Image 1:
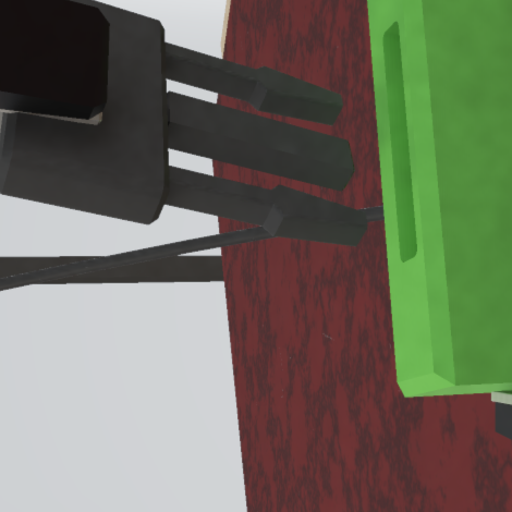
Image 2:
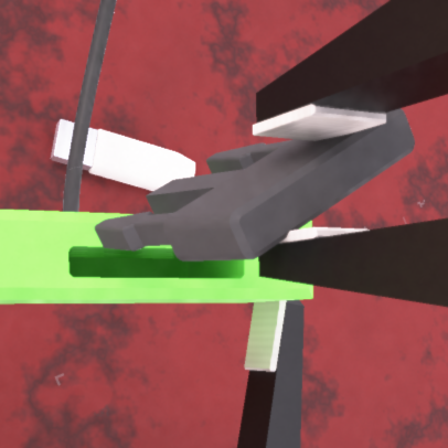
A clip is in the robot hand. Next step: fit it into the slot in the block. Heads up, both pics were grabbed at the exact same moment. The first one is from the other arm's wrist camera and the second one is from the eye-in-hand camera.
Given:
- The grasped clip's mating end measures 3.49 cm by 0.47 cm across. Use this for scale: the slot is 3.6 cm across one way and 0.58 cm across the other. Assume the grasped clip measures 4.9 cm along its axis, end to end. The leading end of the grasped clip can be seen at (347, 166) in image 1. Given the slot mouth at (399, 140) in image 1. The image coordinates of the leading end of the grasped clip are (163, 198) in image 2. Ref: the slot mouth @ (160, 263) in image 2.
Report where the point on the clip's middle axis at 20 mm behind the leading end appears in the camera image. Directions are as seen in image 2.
(223, 191)
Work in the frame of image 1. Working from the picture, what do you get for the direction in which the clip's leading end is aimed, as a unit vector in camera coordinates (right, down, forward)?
[0.85, 0.18, 0.49]
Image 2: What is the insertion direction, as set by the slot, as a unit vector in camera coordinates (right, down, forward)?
[-0.44, 0.00, 0.90]
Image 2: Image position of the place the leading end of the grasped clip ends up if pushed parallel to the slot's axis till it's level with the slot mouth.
(156, 201)
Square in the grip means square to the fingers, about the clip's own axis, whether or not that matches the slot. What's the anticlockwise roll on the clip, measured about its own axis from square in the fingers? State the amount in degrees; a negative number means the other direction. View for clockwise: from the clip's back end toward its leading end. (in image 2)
30
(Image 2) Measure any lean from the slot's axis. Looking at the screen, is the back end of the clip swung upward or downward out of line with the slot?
downward
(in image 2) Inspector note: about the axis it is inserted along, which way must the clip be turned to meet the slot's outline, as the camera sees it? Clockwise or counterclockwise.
clockwise
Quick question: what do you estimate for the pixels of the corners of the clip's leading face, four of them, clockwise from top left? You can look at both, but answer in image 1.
(340, 92), (368, 226), (355, 248), (329, 114)
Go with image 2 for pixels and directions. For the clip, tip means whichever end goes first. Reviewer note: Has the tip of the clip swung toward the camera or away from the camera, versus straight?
The tip has swung 9° toward the camera.
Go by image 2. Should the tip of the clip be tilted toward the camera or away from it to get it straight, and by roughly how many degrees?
Away from the camera, 9°
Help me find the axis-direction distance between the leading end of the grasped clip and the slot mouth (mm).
3.5
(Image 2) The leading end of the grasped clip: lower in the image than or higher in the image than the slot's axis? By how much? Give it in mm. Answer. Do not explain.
11.6 mm higher
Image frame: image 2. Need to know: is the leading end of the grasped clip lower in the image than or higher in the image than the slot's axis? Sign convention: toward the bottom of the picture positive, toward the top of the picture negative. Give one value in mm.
-11.6
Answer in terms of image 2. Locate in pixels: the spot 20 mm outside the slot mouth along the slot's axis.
(201, 256)
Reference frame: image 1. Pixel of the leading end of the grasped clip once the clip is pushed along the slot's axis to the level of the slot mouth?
(368, 167)
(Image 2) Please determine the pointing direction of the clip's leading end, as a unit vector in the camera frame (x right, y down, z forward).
[-0.59, -0.04, 0.81]
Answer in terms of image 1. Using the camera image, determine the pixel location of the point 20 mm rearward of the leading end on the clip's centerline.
(222, 133)
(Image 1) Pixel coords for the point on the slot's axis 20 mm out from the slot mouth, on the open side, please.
(268, 129)
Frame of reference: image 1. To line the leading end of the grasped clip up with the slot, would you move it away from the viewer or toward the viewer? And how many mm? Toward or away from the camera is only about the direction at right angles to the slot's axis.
11.0 mm toward
